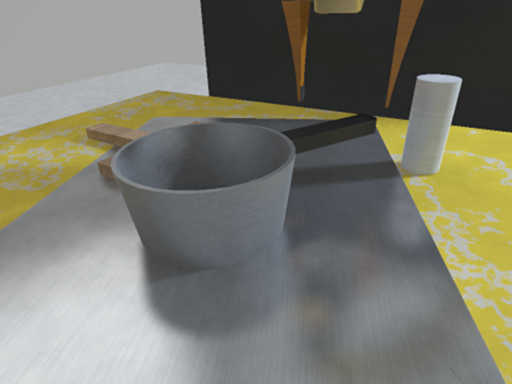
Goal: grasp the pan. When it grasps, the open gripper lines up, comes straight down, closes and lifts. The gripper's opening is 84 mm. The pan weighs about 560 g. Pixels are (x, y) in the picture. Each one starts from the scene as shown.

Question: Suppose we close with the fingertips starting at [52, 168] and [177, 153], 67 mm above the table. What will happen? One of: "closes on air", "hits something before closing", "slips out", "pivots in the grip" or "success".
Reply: closes on air

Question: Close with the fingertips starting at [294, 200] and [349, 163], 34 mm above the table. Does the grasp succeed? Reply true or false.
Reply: false
